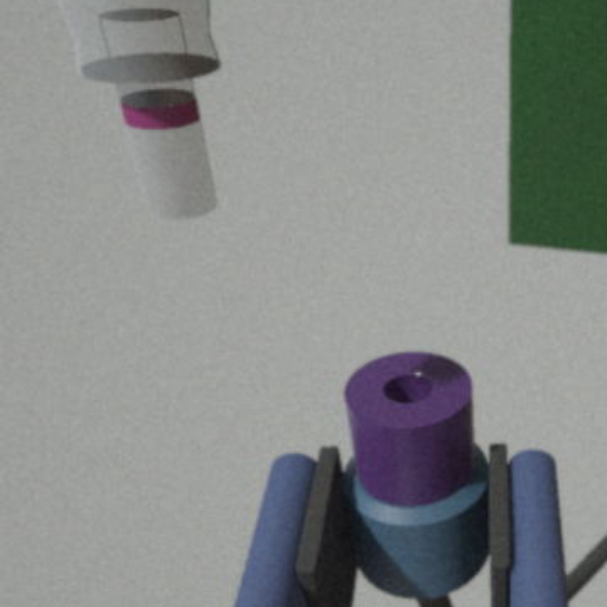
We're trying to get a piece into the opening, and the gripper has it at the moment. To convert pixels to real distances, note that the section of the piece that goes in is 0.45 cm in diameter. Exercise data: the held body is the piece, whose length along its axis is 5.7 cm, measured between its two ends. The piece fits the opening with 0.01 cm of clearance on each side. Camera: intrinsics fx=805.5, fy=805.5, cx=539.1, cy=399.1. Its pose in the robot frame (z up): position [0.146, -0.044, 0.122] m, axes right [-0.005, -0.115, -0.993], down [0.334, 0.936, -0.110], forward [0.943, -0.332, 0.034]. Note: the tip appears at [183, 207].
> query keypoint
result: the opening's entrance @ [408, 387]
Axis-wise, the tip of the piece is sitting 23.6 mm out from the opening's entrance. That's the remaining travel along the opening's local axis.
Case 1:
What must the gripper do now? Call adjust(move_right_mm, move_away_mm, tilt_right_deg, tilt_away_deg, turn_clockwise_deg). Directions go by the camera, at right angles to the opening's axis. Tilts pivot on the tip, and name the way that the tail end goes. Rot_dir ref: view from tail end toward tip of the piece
adjust(15.1, 6.9, -2, -3, 0)
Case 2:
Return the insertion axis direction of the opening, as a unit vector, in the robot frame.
[0.84, 0.54, -0.04]
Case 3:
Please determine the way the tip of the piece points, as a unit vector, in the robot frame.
[0.81, 0.58, -0.04]
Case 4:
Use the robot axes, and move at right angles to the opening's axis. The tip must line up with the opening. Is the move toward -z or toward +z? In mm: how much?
11.2 mm -z
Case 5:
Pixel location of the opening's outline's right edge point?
[433, 383]
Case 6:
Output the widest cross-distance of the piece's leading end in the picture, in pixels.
70
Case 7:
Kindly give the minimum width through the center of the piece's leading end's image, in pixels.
24
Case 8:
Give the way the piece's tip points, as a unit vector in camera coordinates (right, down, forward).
[-0.04, 0.82, 0.57]
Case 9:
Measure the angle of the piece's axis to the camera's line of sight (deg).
70
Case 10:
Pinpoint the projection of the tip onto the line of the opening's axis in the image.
[386, 152]
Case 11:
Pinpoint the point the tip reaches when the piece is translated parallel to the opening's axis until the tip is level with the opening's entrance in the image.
[250, 461]
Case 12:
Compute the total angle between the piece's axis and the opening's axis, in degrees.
3
